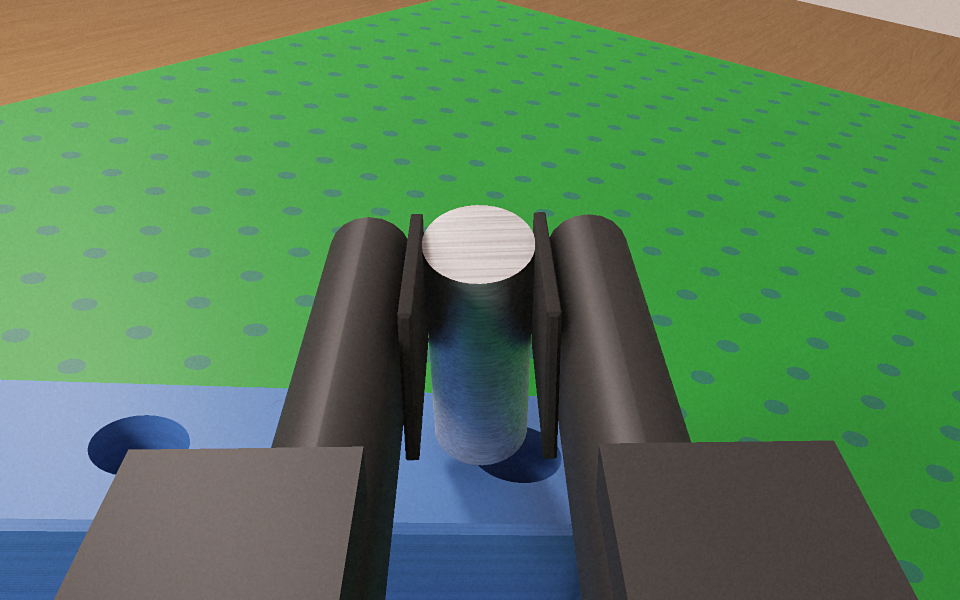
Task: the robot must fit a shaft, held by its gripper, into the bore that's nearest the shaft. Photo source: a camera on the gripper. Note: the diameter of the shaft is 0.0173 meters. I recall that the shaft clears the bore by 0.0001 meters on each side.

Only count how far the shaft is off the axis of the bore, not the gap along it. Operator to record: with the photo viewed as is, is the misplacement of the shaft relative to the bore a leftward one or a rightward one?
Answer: Leftward
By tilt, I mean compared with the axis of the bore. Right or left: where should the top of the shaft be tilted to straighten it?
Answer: right
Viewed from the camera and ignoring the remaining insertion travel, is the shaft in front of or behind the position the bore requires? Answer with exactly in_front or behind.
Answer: in_front
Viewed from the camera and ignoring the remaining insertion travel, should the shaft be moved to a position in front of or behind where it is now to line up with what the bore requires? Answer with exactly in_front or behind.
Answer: behind
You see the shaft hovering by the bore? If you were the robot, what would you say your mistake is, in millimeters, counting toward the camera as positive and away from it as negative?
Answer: +1.1 mm
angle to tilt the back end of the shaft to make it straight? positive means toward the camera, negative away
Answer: -18°
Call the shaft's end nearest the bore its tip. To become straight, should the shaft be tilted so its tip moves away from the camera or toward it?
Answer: It should be tilted so its tip moves toward the camera.
